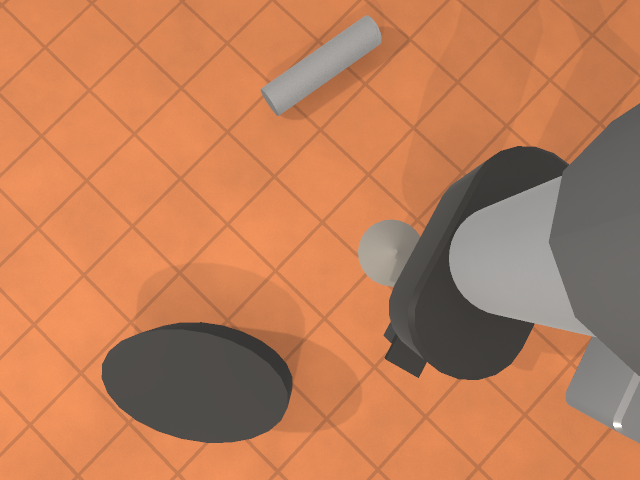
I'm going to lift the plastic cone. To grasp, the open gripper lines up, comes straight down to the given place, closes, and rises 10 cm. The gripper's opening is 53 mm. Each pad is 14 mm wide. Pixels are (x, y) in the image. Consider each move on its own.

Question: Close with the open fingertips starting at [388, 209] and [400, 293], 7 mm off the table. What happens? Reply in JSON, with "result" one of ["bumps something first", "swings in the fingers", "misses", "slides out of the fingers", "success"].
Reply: {"result": "slides out of the fingers"}

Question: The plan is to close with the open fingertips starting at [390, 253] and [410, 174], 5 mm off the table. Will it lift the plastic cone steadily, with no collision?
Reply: No
